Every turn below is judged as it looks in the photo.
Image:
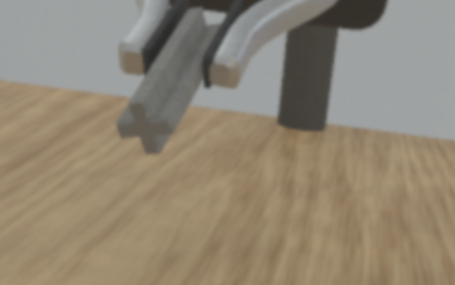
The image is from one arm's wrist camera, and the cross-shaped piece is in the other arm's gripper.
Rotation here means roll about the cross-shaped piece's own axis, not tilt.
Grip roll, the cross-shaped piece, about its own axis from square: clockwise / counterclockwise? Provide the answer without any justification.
counterclockwise

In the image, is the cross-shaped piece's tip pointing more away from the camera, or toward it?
toward
